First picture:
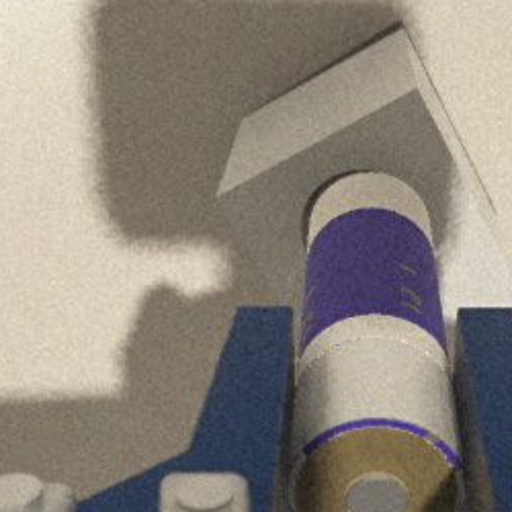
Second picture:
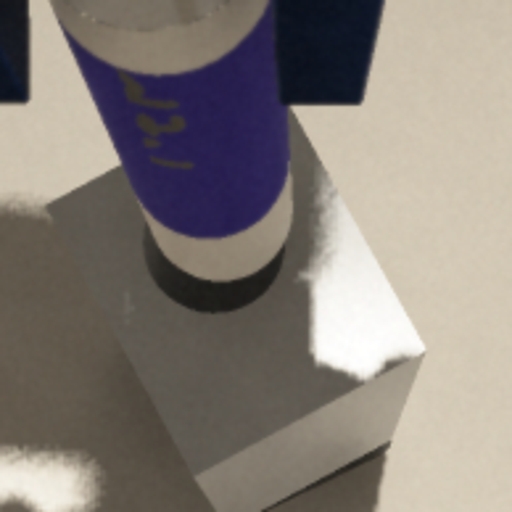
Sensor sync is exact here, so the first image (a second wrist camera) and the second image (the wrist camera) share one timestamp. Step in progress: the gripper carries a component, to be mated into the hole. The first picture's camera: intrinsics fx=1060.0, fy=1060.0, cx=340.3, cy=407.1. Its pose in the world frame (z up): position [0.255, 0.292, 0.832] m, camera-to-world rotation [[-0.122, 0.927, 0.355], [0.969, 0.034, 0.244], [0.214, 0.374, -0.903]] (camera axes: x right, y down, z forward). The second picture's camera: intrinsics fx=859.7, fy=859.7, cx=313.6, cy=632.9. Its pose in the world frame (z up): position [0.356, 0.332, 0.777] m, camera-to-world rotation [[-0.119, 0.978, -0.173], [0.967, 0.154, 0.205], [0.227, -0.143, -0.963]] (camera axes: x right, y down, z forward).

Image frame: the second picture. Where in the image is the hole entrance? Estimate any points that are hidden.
(214, 242)
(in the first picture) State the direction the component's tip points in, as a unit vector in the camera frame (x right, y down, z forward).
[0.01, -0.55, 0.83]
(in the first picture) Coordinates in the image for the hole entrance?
(360, 228)
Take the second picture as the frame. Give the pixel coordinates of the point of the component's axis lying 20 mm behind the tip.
(199, 122)
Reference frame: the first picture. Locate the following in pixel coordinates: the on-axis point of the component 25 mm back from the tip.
(371, 306)
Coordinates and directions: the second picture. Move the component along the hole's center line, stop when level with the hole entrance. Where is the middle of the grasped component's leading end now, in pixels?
(224, 229)
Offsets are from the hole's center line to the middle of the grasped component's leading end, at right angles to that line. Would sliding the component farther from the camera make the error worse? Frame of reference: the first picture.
No
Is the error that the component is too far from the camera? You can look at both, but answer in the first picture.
No
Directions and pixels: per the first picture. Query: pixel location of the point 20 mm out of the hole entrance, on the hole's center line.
(361, 277)
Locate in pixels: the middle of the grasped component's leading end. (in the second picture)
(220, 208)
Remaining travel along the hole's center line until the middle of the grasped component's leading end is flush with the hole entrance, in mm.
5.2 mm
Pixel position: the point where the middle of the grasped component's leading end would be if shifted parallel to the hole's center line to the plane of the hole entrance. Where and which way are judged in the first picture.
(369, 217)
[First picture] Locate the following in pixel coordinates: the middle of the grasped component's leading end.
(369, 228)
